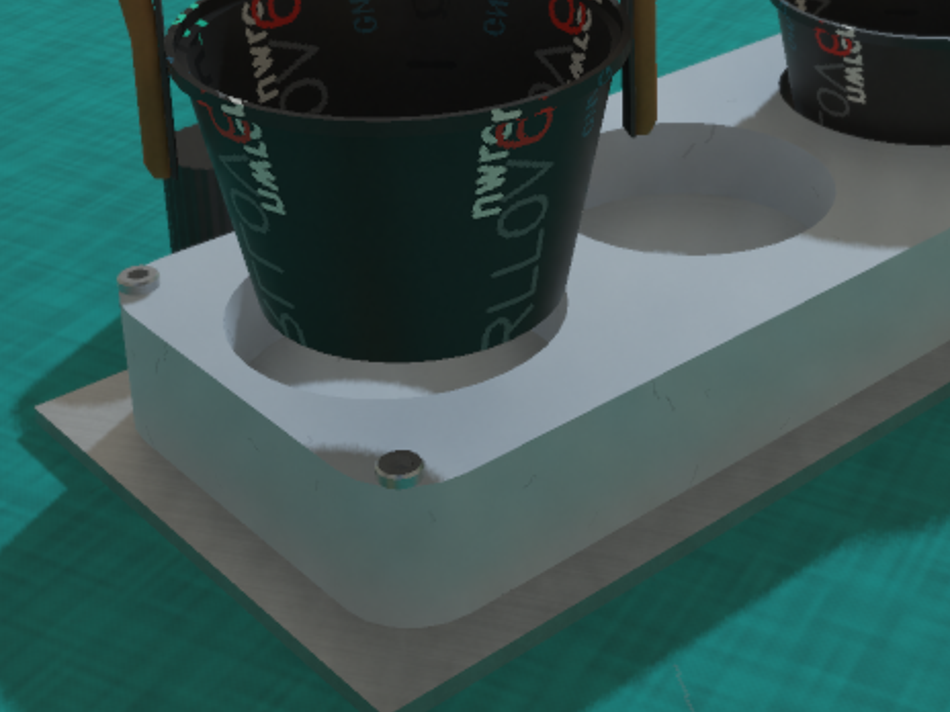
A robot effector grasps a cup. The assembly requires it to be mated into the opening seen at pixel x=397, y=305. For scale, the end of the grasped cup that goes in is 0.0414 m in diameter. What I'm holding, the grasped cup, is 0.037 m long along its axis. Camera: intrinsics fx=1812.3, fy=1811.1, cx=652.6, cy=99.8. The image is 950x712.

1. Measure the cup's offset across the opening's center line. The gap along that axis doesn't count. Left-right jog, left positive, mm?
2 mm
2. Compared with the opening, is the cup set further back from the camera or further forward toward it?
Further forward
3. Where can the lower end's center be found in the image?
(413, 281)
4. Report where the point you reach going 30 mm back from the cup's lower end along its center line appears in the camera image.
(403, 77)
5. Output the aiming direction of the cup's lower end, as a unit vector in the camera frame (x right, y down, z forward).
[-0.01, 0.92, 0.40]
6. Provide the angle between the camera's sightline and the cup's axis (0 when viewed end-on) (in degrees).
61 degrees
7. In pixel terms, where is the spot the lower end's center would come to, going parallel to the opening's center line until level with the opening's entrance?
(419, 400)
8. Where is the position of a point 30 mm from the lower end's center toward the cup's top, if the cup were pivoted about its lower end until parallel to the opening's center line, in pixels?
(403, 77)
